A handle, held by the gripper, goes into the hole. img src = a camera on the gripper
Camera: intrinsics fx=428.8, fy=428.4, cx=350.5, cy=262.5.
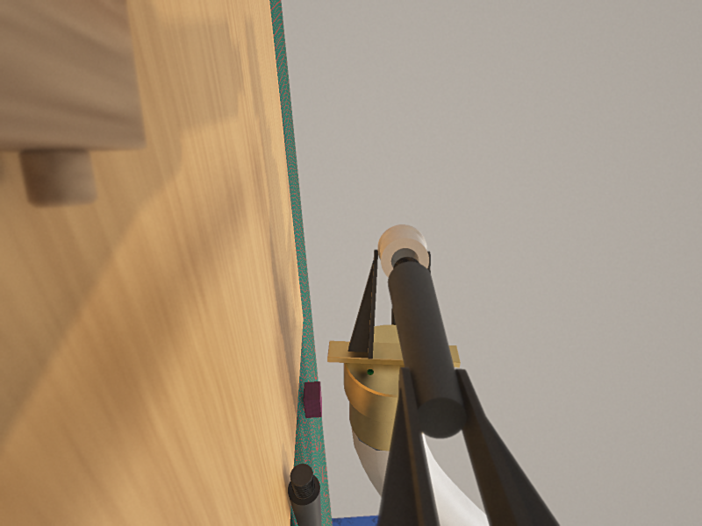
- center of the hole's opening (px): (404, 261)
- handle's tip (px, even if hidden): (406, 269)
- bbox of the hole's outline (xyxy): [391, 248, 418, 273]
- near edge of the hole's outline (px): (401, 248)
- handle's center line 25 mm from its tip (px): (410, 286)
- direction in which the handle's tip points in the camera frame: [0.04, -0.33, 0.94]
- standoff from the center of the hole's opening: 19.7 mm
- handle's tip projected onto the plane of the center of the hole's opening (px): (404, 257)
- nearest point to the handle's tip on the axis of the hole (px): (407, 273)
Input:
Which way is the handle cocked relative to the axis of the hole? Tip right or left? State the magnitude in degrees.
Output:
0°
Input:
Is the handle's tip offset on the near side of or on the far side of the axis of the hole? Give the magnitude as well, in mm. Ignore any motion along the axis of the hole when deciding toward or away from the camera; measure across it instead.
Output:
2.1 mm to the near side
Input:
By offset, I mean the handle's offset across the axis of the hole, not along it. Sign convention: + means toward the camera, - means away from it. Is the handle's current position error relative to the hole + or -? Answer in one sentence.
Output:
The error is +.
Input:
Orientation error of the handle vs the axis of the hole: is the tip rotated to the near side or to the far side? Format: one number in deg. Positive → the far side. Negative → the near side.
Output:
0
